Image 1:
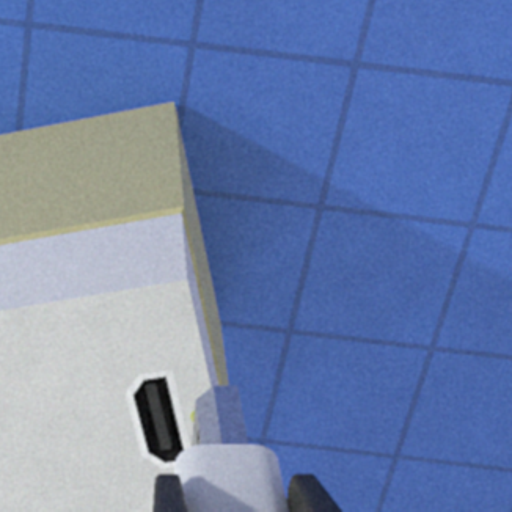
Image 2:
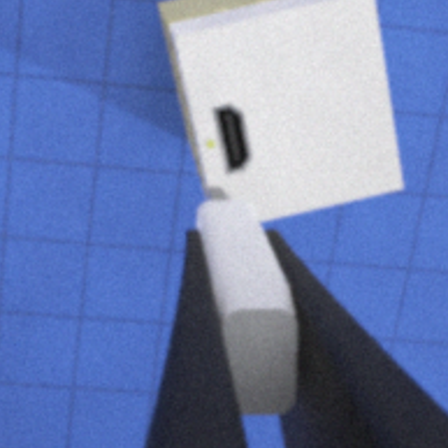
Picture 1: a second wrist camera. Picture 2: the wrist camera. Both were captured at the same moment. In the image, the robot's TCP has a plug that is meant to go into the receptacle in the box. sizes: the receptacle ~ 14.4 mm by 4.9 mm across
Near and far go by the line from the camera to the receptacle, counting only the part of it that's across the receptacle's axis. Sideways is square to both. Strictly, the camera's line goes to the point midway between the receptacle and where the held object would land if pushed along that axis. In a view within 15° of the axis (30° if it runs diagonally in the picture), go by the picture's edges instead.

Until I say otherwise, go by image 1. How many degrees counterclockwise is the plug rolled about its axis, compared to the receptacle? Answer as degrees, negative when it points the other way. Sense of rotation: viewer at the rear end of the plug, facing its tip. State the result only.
-13.0
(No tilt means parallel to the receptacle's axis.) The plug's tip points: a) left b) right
a
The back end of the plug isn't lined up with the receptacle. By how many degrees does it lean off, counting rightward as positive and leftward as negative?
+2.0°
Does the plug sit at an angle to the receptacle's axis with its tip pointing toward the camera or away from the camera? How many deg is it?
4.6° toward
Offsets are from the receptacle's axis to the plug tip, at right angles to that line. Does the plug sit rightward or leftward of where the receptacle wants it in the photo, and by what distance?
Rightward, 6.5 mm
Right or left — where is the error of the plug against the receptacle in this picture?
Right
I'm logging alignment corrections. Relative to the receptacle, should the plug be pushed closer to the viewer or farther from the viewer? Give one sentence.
It should be pushed farther from the viewer.
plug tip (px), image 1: (212, 429)
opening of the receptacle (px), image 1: (158, 421)
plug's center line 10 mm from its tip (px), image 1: (223, 503)
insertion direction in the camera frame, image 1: [0.04, -0.43, 0.90]
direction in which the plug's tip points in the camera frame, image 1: [0.00, -0.49, 0.87]
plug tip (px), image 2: (218, 220)
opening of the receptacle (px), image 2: (233, 138)
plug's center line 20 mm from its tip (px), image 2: (234, 273)
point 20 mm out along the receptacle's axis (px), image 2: (254, 178)
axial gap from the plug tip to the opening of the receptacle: 14.1 mm
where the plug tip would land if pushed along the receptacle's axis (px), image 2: (208, 187)
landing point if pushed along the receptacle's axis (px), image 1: (204, 351)
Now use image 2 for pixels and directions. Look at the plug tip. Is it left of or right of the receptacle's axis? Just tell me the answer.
left
